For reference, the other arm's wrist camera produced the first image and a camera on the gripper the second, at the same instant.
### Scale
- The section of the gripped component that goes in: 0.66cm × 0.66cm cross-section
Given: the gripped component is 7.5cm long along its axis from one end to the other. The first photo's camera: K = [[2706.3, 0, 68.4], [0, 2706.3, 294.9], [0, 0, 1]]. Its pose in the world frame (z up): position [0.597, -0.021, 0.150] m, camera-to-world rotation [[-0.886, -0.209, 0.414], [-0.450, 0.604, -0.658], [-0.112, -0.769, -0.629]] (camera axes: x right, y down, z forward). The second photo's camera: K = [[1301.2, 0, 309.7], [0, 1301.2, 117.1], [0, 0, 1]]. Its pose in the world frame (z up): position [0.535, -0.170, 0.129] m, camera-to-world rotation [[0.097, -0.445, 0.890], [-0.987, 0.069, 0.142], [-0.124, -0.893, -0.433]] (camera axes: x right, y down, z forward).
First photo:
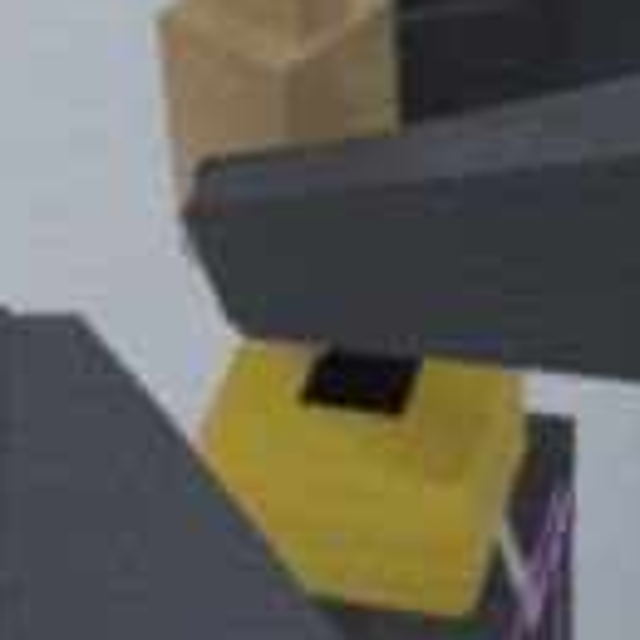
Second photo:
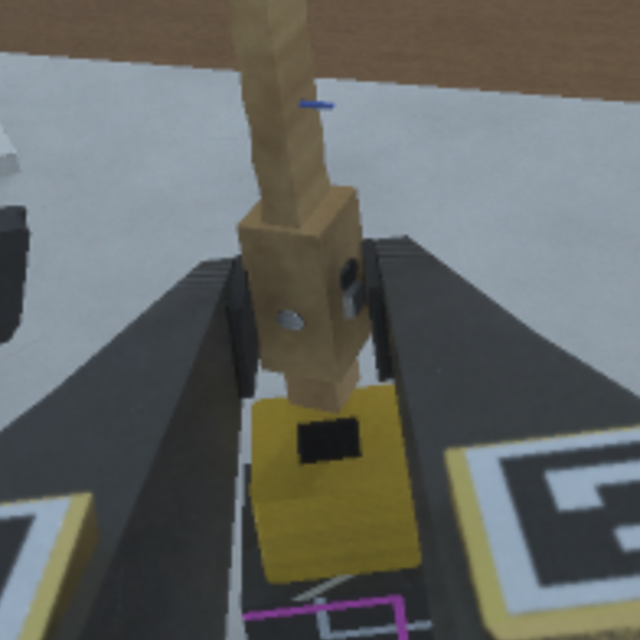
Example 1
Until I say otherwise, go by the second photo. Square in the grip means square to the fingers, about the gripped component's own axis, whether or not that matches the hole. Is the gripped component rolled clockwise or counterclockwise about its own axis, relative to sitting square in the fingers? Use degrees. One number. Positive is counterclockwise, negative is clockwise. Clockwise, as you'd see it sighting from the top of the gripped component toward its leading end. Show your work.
Across its leading end, its midline runs from (300, 388) to (350, 397)
Square in the fingers, that would run from (298, 396) to (352, 389)
So it's rolled about 26° clockwise
Answer: -26

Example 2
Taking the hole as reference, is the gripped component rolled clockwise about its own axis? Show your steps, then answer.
Across its leading end, its midline runs from (300, 388) to (350, 397)
Matched to the hole, that would run from (298, 396) to (352, 389)
So it's rolled about 26° clockwise
Answer: Yes

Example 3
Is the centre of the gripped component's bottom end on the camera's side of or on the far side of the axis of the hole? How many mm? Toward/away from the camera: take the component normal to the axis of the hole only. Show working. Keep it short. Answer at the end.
The second photo: leading end at (325, 393), hole at (328, 440)
The first photo: leading end at (298, 326), hole at (362, 375)
Let g be the gap along the axis, d the offset away from the second photo's camera, and s the offset to the right in the second photo
s ≈ 0.4 mm
In the second photo it looks 5.5 mm out along the axis: 0.77 g + 0.64 d = 5.5
In the first photo it looks -4.1 mm across the axis (right is positive): -0.97 d + 0.24 s = -4.1
Solving: g = 3.5 mm, d = 4.3 mm
Answer: 4.3 mm to the far side
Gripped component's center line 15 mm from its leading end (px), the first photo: (284, 147)
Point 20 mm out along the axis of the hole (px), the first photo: (348, 138)
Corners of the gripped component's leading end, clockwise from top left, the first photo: (229, 331), (294, 282), (367, 320), (302, 371)
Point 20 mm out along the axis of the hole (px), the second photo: (307, 299)
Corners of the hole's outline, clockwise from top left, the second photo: (297, 424), (356, 416), (361, 456), (299, 464)
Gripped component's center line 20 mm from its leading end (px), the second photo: (304, 251)
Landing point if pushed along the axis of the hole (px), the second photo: (328, 416)
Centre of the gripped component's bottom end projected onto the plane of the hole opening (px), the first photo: (301, 364)

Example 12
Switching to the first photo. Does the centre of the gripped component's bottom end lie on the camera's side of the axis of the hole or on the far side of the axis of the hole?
Far side
